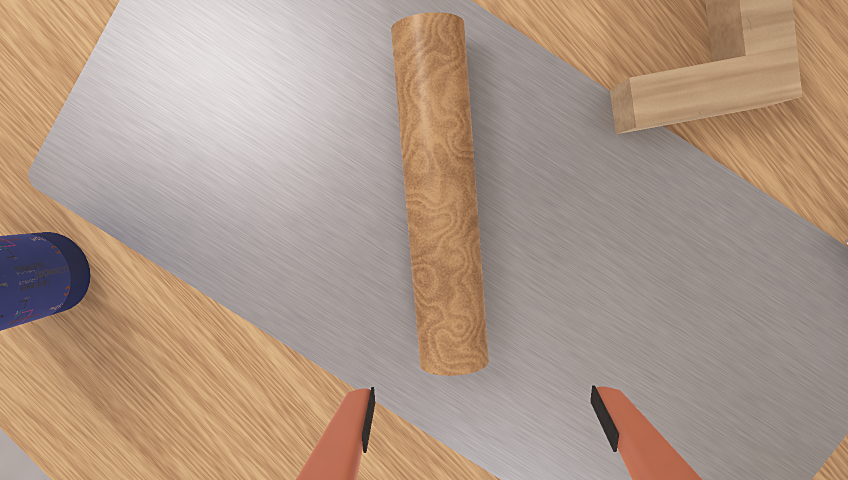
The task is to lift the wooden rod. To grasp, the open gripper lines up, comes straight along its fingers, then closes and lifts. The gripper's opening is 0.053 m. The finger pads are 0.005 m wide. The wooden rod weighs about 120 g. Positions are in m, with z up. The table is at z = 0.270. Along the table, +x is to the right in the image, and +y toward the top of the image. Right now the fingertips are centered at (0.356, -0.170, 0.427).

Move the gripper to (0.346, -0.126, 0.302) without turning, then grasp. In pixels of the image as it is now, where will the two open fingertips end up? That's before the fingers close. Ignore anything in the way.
(388, 206) and (492, 204)

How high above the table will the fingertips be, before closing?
0.032 m

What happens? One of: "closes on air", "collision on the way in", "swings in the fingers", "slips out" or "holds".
slips out

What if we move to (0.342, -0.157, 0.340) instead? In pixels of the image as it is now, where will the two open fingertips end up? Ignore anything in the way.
(368, 279) and (491, 277)

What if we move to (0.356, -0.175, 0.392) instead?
(389, 364) and (554, 362)
